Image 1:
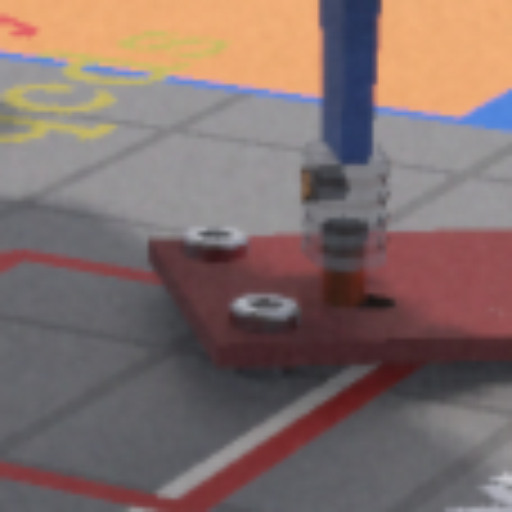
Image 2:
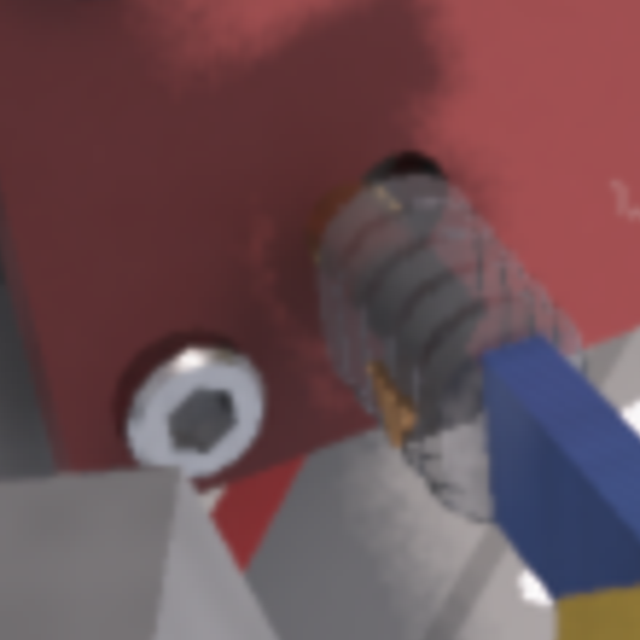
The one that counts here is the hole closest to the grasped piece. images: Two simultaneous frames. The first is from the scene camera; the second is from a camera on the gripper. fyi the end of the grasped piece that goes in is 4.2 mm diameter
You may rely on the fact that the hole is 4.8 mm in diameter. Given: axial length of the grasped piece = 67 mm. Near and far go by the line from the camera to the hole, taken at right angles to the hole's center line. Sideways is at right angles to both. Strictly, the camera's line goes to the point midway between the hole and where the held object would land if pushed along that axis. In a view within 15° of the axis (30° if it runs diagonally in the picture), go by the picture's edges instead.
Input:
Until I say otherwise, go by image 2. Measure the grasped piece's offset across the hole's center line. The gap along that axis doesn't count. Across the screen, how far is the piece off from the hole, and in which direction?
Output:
2.2 mm to the left

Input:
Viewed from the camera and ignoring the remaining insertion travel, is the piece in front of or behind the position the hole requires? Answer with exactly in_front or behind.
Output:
in_front

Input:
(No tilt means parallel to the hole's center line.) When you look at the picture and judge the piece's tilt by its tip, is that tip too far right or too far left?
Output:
The tip is too far right.
